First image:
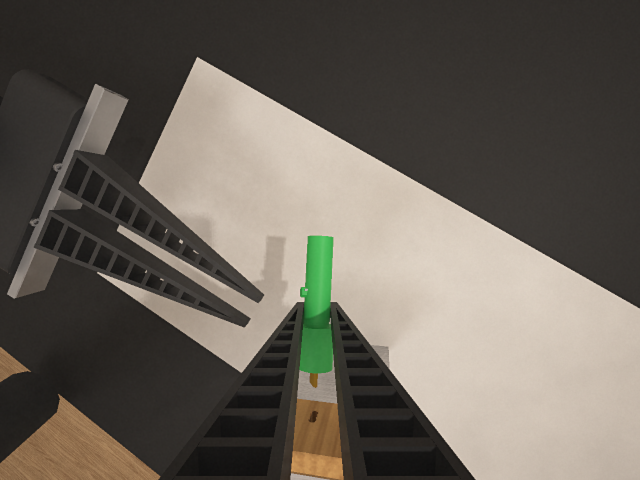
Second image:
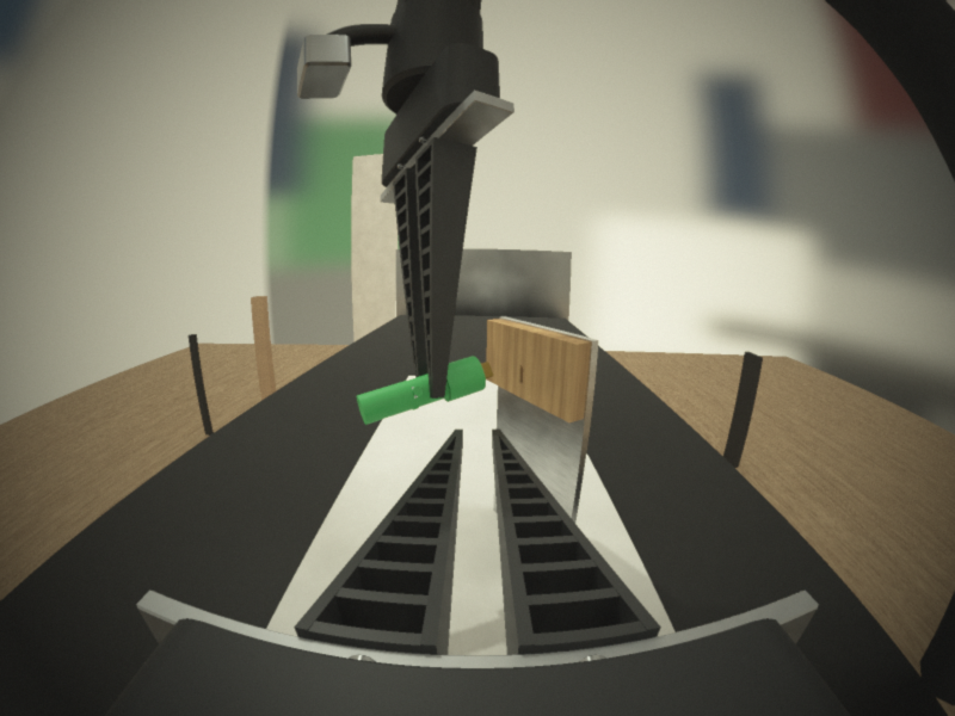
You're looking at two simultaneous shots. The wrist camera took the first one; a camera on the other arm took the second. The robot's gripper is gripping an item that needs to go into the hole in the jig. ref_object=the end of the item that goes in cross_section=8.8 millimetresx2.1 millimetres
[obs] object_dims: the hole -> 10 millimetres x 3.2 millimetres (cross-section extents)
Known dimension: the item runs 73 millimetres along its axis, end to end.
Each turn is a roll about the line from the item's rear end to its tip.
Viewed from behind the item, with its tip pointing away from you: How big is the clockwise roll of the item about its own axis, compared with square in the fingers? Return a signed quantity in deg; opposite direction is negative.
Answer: -16
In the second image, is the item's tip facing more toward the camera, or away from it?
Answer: Away
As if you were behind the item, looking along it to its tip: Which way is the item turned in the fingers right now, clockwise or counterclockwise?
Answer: Counterclockwise
